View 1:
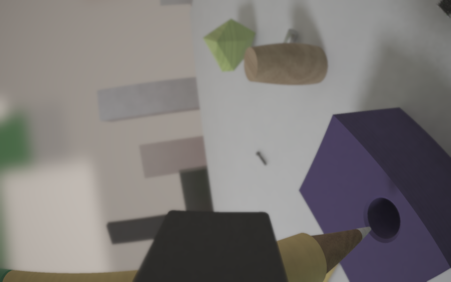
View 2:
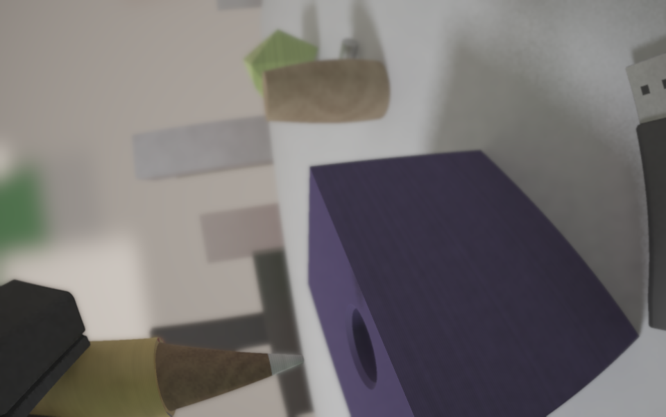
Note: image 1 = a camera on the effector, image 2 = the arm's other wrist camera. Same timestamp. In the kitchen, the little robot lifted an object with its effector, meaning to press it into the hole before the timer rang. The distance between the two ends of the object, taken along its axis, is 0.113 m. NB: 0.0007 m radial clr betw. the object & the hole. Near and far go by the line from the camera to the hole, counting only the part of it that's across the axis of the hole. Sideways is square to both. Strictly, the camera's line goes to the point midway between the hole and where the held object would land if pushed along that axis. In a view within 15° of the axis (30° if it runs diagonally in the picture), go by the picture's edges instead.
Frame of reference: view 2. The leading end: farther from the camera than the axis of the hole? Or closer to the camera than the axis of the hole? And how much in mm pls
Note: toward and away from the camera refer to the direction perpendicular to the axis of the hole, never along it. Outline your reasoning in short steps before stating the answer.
View 2: leading end at (303, 358), hole at (359, 347)
View 1: leading end at (369, 228), hole at (381, 219)
Let g be the gap along the axis, d the offset away from view 2's camera, and s the offset downward in view 2
s ≈ -0.4 mm
In view 2 it looks 10.9 mm out along the axis: 0.97 g + 0.25 d = 10.9
In view 1 it looks 5.0 mm out along the axis: 0.68 g + 0.72 d + 0.15 s = 5.0
Solving: g = 12.5 mm, d = -4.7 mm
So: 4.7 mm closer
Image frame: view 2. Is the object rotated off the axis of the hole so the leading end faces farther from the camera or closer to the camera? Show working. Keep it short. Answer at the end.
Leading end at (303, 358)
30 mm back along its center line: (150, 377)
If it were straight, that would be at (155, 380)
The difference has a component of 4.2 px closer to the camera
At about 1.77 px/mm, that's 4.2 / 1.77 = 2.4 mm
Its rear end leans asin(2.4 / 30) = 5° that way, so its leading end points farther from the camera
So: Farther
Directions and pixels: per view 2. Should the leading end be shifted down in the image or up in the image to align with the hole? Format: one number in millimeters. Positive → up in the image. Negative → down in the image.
-0.4
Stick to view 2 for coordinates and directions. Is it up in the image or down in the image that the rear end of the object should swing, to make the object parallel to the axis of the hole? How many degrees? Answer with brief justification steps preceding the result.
Leading end at (303, 358)
30 mm back along its center line: (150, 377)
If it were straight, that would be at (155, 380)
The difference has a component of 2.9 px up in the image
At about 5.12 px/mm, that's 2.9 / 5.12 = 0.6 mm
Its rear end leans asin(0.6 / 30) = 1° that way, so its leading end points down in the image
So: 1° down
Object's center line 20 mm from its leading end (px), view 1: (326, 251)
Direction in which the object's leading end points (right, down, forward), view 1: [0.95, -0.09, 0.31]
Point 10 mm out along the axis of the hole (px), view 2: (314, 358)
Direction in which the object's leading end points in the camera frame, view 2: [0.95, -0.09, 0.31]
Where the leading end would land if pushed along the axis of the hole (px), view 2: (364, 343)
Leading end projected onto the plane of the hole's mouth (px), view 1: (389, 216)
